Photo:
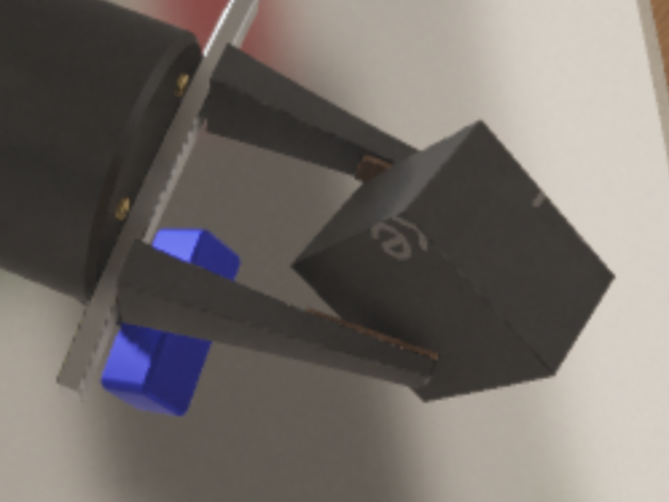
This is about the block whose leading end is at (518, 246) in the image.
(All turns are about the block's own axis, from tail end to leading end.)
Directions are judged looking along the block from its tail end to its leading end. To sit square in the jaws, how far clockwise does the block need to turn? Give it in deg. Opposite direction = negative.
19

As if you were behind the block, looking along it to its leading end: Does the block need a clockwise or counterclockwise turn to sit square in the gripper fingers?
Clockwise
